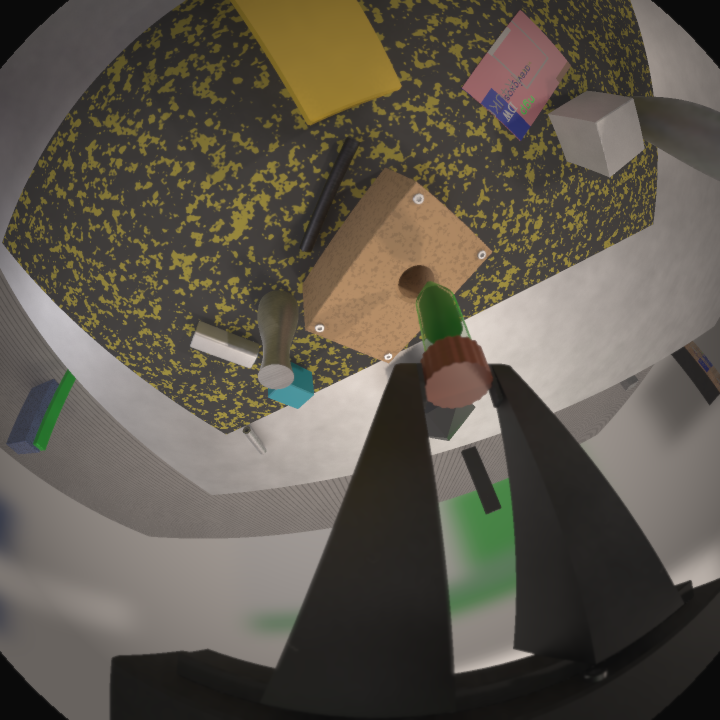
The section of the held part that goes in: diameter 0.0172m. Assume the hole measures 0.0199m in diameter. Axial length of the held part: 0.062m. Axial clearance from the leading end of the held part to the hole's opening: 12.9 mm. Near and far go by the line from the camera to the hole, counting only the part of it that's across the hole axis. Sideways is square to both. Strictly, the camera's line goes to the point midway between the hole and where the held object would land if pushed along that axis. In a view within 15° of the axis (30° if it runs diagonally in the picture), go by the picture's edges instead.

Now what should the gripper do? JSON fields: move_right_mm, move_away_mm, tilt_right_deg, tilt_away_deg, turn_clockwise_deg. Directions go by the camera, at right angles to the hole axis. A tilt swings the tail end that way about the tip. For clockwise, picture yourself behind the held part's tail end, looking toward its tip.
{"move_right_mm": -4.6, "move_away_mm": 5.1, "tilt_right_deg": 10, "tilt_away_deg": 9, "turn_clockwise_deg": 0}
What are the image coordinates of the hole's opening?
x=417, y=284
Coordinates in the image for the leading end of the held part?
x=430, y=285
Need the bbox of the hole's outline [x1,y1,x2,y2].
[399, 266, 435, 300]
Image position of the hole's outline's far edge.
x=426, y=296
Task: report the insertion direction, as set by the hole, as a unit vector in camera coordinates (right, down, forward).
[-0.19, -0.69, 0.70]
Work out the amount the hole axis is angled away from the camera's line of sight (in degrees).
36.9°
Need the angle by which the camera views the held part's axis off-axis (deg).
30.7°
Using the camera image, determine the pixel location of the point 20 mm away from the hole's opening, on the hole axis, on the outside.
x=432, y=305
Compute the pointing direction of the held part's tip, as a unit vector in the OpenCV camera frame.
[0.04, -0.69, 0.72]
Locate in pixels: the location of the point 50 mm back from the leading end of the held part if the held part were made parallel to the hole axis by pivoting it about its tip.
x=482, y=360
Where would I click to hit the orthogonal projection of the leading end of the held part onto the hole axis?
x=427, y=297
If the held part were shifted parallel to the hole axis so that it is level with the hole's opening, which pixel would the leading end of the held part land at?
x=420, y=272
